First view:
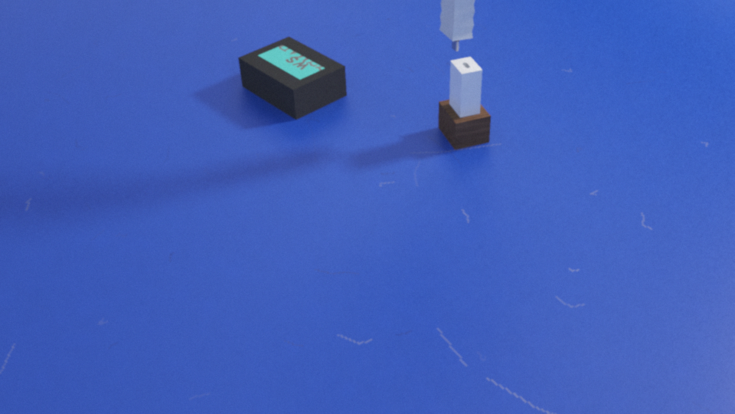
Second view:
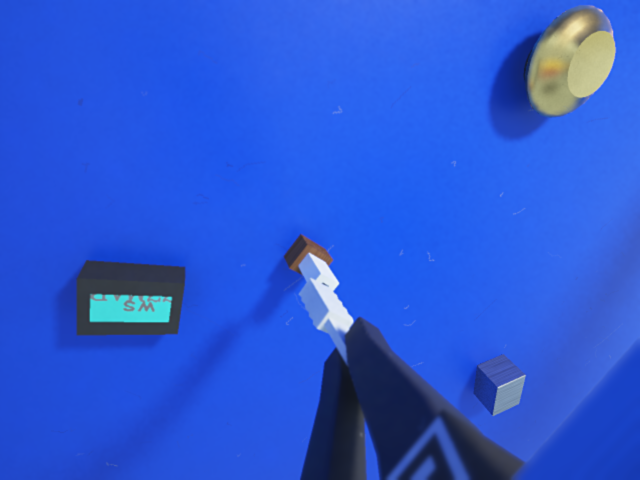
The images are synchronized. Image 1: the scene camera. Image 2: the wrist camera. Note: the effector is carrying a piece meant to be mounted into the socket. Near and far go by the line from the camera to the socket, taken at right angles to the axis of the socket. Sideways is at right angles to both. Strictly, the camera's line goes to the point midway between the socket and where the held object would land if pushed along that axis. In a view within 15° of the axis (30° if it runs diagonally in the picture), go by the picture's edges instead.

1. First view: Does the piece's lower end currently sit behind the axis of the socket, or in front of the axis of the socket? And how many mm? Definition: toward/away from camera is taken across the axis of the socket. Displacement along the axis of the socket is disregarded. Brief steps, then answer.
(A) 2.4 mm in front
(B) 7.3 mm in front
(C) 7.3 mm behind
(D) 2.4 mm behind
The first view: leading end at (455, 49), socket at (466, 65)
The second view: leading end at (311, 284), socket at (324, 285)
Let g be the gap along the axis, d the offset away from the first view's camera, and s the offset to the right in the first view
s ≈ -4.8 mm
In the first view it looks 6.4 mm out along the axis: 0.88 g + 0.48 d = 6.4
In the second view it looks -3.5 mm out along the axis: 0.64 g - 0.77 d - 0.01 s = -3.5
Solving: g = 3.3 mm, d = 7.3 mm
Final answer: C
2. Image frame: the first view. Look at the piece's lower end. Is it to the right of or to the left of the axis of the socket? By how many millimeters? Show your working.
Leading end at (455, 49), socket at (466, 65)
Gap along the axis ≈ 3.3 mm
Pushed straight in, it lands at (454, 56)
Its miss has a component of 11.7 px to the left
Scale that way ≈ 2.46 px/mm
Offset = 11.7 / 2.46 = 4.8 mm
Final answer: Left, 4.8 mm
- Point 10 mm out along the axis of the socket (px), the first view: (467, 42)
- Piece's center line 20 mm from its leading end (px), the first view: (457, 2)
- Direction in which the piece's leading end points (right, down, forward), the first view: [0.00, 0.83, 0.55]
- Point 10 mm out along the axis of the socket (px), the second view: (332, 297)
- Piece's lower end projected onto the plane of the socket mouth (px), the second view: (309, 280)
